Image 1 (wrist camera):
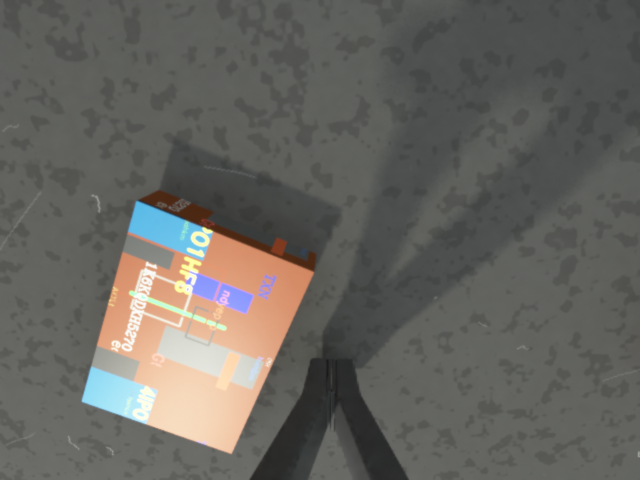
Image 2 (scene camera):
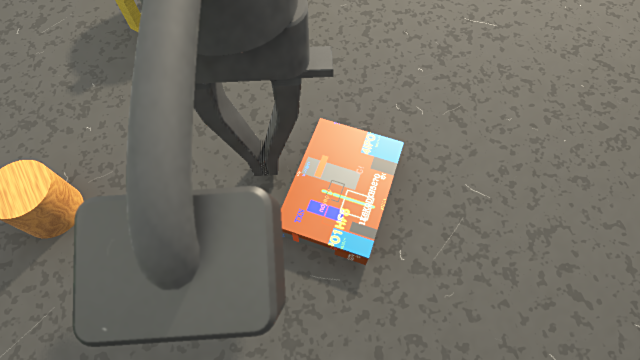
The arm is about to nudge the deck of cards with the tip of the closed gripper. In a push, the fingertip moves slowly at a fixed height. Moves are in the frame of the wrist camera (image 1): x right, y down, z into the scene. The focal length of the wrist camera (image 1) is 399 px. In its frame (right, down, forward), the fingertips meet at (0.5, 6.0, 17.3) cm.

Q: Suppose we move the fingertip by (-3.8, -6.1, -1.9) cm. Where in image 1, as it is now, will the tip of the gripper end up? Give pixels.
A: (235, 236)

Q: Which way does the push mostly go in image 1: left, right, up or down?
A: up

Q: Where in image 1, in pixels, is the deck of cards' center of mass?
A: (197, 328)

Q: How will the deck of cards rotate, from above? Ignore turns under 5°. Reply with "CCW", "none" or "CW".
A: CCW
